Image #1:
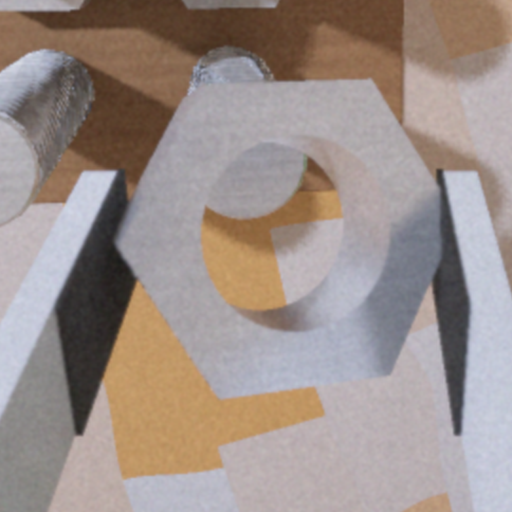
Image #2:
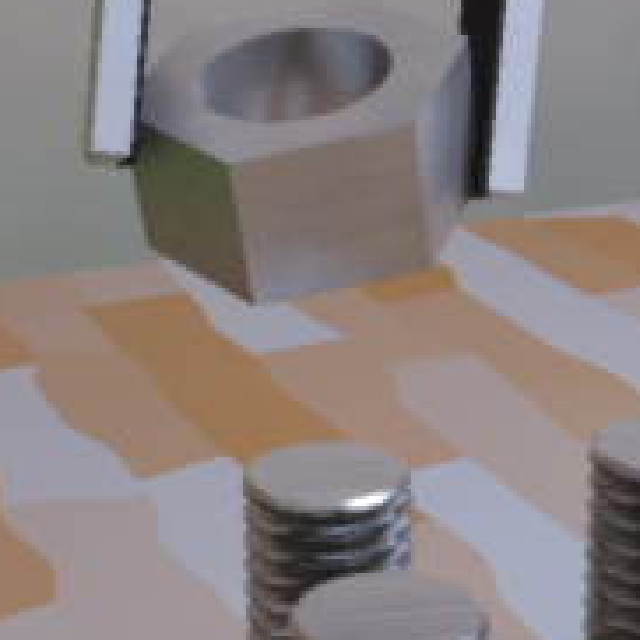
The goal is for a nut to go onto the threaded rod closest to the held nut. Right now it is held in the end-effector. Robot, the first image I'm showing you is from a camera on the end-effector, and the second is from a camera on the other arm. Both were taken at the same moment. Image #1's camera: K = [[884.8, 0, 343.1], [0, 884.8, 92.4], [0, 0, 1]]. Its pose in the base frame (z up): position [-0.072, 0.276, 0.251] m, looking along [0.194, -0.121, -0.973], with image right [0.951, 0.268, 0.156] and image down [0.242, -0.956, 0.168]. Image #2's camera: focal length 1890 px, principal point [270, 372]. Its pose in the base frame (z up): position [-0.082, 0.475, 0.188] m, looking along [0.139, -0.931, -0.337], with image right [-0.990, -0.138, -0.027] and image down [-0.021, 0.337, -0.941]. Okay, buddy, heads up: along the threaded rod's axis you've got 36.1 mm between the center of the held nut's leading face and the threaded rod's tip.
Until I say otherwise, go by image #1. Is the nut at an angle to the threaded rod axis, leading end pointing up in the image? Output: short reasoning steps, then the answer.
Leading end at [263, 224]
20 mm back along its center line: [297, 232]
If it were straight, that would be at [274, 274]
The difference has a component of 38.5 px up in the image
At about 7.52 px/mm, that's 38.5 / 7.52 = 5.1 mm
Its back end leans asin(5.1 / 20) = 15° that way, so its leading end points down in the image
Answer: No
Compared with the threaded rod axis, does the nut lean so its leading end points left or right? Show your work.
Leading end at [263, 224]
20 mm back along its center line: [297, 232]
If it were straight, that would be at [274, 274]
The difference has a component of 24.4 px right
At about 7.87 px/mm, that's 24.4 / 7.87 = 3.1 mm
Its back end leans asin(3.1 / 20) = 9° that way, so its leading end points left
Answer: Left
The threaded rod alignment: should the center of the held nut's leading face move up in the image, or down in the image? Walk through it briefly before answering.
Leading end at [263, 224], threaded rod at [246, 161]
Gap along the axis ≈ 36.1 mm
Pushed straight on, it lands at [250, 164]
Its miss has a component of 4.0 px down in the image
Scale that way ≈ 5.16 px/mm
Offset = 4.0 / 5.16 = 0.8 mm
Answer: Up
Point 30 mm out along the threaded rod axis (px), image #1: [255, 208]
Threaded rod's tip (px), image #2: [326, 470]
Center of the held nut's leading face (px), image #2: [315, 213]
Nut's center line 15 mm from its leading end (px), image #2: [299, 111]
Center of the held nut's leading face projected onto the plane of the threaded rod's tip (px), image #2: [320, 469]
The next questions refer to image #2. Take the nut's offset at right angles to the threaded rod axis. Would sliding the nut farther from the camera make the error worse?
Yes
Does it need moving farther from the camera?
No.
